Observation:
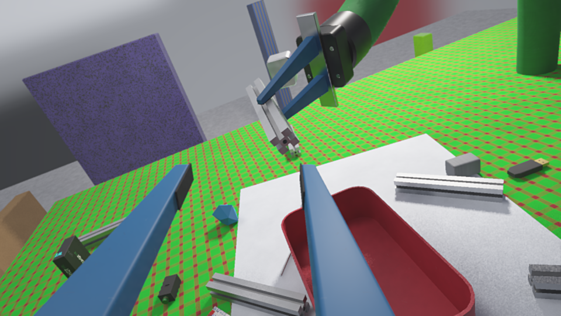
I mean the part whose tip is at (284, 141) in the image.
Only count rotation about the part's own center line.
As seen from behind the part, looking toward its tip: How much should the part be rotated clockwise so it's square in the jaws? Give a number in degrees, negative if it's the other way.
-18
